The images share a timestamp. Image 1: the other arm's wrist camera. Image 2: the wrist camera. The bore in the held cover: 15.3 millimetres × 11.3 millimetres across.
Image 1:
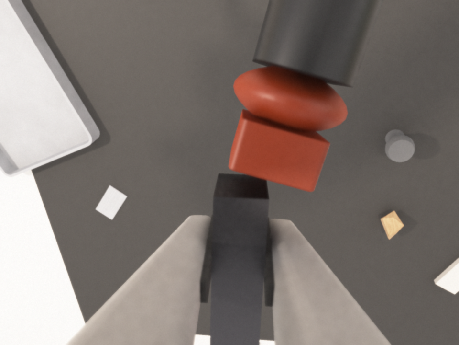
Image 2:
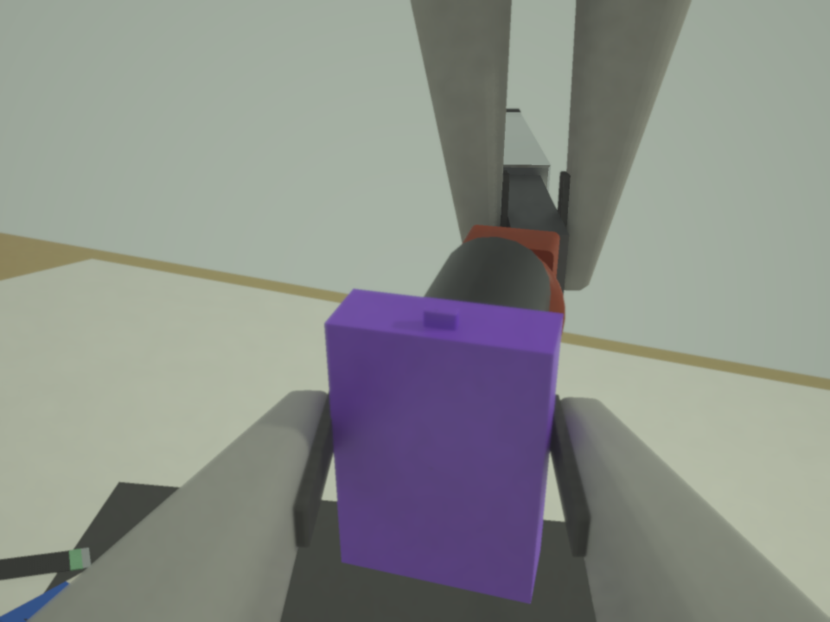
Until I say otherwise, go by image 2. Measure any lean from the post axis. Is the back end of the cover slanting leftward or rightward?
It slants leftward.
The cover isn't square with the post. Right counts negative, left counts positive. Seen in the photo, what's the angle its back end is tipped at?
14°
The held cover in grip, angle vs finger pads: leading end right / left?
Right
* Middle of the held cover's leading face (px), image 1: (268, 168)
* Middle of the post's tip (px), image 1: (241, 185)
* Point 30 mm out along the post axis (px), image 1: (248, 33)
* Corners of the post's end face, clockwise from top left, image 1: (218, 173), (265, 175), (269, 199), (213, 196)
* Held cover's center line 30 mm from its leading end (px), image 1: (314, 19)
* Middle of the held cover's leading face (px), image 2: (512, 278)
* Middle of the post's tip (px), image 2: (538, 270)
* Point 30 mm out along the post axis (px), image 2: (558, 337)
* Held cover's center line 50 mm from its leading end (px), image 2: (450, 431)
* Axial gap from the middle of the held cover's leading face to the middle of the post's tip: 3.8 mm
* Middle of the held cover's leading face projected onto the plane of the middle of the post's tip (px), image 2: (510, 271)
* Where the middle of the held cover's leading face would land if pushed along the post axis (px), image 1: (266, 186)
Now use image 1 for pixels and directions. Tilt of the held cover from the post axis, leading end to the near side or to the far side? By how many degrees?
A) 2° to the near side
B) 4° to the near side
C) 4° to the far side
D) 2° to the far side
B
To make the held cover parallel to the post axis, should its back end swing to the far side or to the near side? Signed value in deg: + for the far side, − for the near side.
-4
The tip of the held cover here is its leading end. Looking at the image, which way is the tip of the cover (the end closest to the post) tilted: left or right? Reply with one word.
left
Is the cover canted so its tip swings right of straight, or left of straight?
Left
